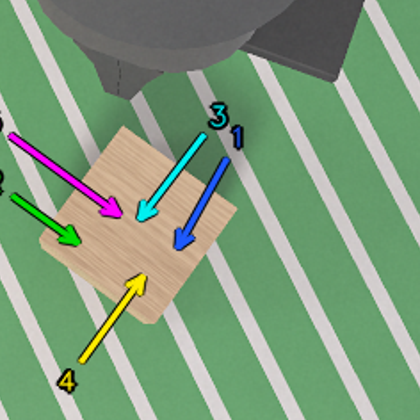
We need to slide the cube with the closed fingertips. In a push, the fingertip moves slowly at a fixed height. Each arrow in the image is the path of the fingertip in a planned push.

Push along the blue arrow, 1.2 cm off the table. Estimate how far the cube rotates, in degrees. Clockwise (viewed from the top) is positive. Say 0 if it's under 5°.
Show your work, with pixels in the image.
The push goes from (226, 159) to (178, 246).
In the image, it goes mostly down.
The center of mass is at (133, 229). Projected to the push's height, it's at (131, 233).
The push's line passes right of the center of mass.
Pushing down, right of the center of mass, turns it clockwise.
Answer: 34
